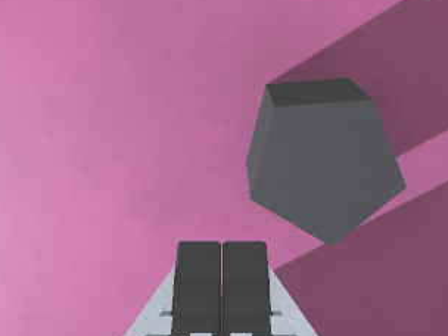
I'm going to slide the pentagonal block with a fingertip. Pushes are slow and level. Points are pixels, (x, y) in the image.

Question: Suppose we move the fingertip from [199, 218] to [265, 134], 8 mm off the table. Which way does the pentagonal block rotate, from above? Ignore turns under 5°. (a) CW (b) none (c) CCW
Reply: a
